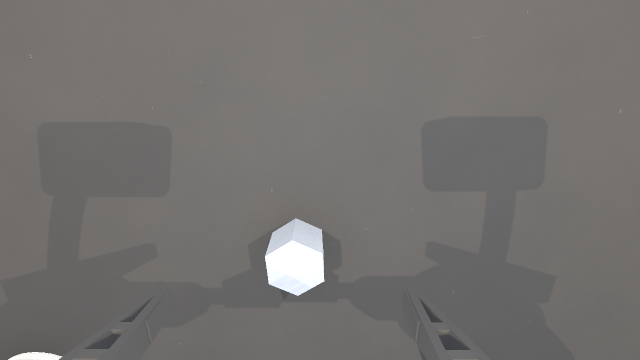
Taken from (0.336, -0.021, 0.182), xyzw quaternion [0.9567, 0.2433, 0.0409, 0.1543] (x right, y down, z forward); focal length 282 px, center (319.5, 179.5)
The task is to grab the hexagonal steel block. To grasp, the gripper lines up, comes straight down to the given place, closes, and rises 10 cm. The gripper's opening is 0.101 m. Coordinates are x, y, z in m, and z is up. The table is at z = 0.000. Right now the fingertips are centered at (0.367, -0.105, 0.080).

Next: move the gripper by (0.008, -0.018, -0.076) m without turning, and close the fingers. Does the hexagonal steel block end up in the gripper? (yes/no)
yes

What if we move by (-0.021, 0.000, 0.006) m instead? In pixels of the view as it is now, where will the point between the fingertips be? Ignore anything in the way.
(240, 287)

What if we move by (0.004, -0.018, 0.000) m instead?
(279, 328)
